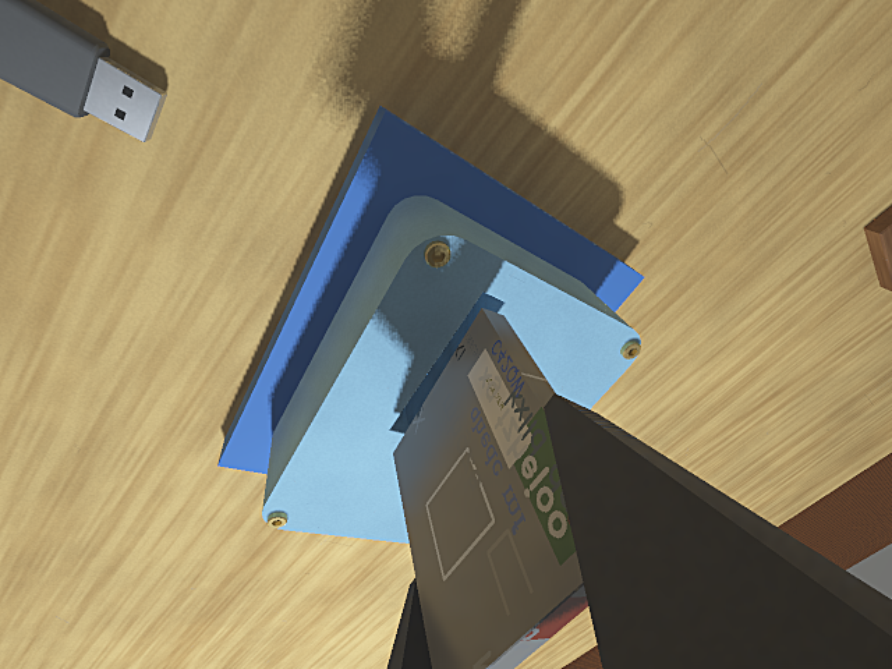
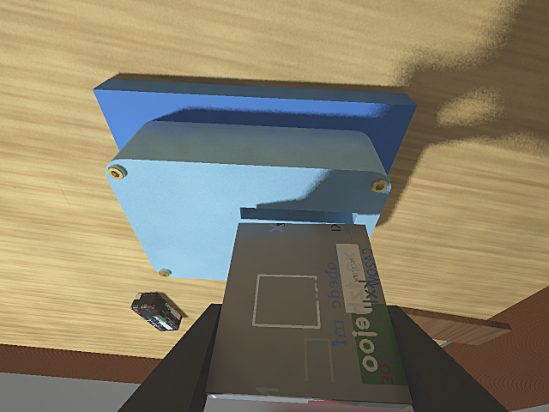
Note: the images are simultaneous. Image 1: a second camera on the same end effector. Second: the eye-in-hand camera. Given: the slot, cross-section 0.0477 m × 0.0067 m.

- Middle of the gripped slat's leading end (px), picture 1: [443, 389]
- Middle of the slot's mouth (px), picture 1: [443, 370]
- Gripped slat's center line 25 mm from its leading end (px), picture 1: [474, 476]
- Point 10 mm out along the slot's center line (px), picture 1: [452, 396]
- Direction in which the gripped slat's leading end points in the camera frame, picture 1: [-0.24, -0.57, 0.79]
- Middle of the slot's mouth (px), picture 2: [298, 216]
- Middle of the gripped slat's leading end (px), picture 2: [300, 228]
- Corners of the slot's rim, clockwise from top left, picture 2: [240, 207], [358, 213], [354, 224], [241, 219]
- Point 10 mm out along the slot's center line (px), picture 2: [299, 234]
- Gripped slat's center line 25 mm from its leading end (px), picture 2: [302, 289]
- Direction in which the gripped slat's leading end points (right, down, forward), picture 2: [0.05, -0.71, 0.71]
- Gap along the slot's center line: 8.9 mm
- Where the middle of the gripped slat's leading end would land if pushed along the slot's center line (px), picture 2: [299, 211]
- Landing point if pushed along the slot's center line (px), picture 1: [435, 366]

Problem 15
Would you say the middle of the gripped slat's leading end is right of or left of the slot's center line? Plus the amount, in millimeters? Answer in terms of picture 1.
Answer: 1.6 mm left

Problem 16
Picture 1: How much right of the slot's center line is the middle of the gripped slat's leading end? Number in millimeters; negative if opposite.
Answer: -1.6

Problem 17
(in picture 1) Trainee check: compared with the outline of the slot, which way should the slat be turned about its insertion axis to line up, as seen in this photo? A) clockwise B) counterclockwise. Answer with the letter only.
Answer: A

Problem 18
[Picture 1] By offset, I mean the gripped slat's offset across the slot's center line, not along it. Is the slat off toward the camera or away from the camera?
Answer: toward the camera

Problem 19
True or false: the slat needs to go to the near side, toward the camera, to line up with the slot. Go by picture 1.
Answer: False

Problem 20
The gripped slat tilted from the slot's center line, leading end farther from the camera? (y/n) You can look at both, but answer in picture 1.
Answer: No

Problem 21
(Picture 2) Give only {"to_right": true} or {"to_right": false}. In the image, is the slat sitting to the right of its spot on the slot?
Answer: {"to_right": true}
